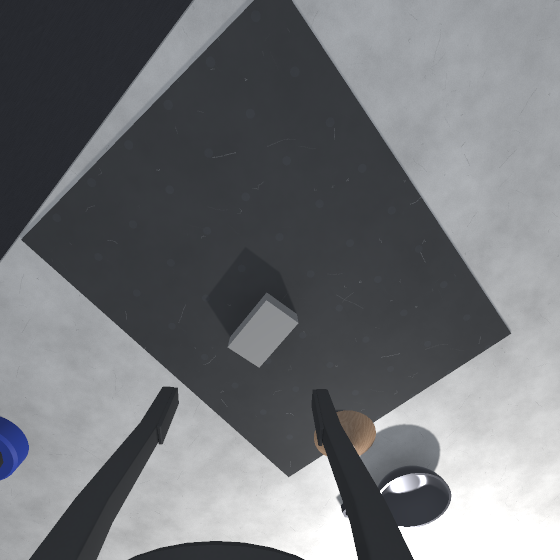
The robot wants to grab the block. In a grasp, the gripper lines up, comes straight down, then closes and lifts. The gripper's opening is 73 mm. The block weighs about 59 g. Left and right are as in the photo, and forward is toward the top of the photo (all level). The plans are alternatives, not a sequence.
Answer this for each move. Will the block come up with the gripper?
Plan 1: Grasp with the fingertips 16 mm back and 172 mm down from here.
No
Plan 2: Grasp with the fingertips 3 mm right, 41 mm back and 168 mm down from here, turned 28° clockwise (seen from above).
Yes
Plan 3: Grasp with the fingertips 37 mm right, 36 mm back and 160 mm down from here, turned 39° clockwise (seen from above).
No
